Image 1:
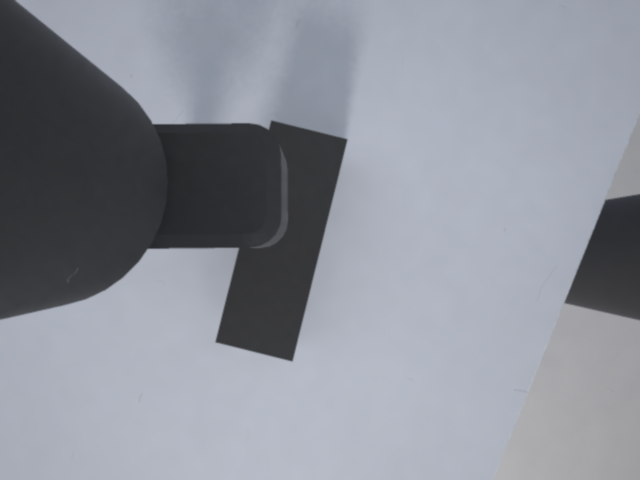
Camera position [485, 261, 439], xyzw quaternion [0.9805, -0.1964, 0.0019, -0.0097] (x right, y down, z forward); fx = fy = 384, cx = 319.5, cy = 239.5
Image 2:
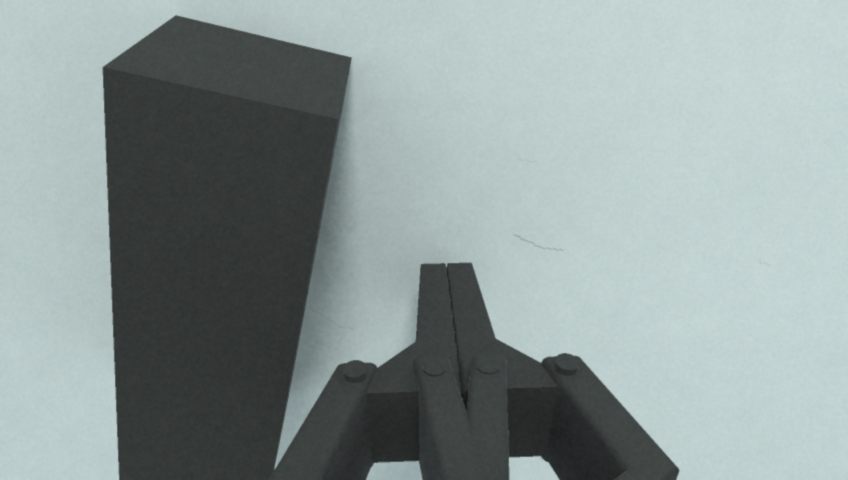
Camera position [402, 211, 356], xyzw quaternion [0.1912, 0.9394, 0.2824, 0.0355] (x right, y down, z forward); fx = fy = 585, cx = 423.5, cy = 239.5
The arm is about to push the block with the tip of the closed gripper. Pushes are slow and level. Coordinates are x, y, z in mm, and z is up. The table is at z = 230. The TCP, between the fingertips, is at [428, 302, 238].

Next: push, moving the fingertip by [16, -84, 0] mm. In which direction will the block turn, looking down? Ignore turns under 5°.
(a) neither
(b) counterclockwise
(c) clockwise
b

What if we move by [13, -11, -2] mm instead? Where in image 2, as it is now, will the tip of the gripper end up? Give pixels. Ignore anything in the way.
[381, 275]

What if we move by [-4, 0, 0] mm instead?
[461, 290]
